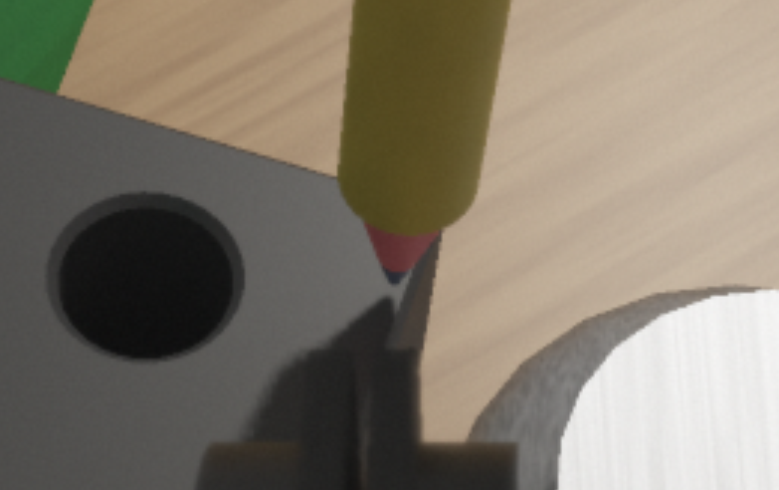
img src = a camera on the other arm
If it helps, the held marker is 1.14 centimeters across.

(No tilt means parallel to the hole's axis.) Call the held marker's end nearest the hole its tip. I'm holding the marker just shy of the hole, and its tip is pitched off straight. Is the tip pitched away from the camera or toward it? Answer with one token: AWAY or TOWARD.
TOWARD

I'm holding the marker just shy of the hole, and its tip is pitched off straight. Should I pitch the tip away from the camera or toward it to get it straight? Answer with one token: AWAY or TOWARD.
AWAY

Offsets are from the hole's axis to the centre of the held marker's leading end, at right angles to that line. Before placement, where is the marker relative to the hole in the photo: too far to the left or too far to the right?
It's too far to the right.
